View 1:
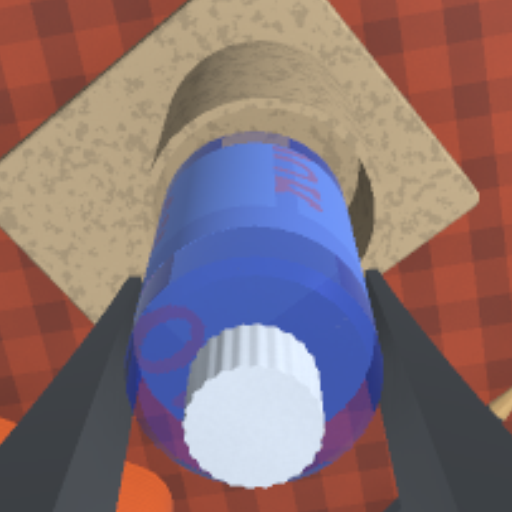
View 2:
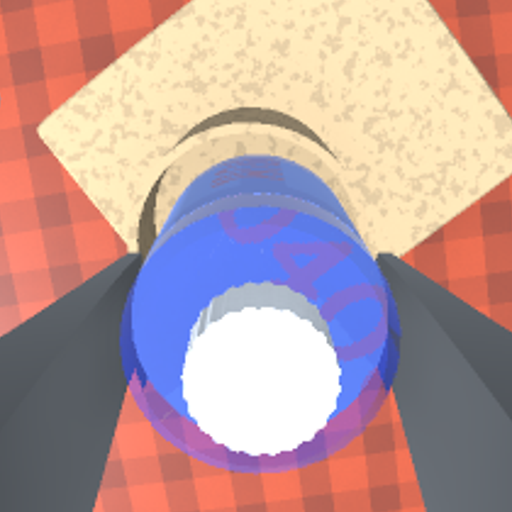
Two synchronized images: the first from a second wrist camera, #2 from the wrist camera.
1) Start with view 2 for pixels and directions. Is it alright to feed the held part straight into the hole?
Yes. It's lined up and straight, so push it straight in.
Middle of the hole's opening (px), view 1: [263, 215]
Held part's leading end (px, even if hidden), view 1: [254, 216]
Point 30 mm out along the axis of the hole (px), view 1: [266, 274]
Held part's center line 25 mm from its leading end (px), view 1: [254, 264]
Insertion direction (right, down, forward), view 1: [0.00, -0.34, 0.94]
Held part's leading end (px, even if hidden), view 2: [257, 245]
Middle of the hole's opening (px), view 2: [248, 244]
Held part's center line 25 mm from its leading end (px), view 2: [258, 273]
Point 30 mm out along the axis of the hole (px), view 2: [246, 280]
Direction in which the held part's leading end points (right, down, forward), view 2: [0.00, -0.26, 0.97]
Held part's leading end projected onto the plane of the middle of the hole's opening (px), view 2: [257, 244]
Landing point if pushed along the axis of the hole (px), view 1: [254, 216]
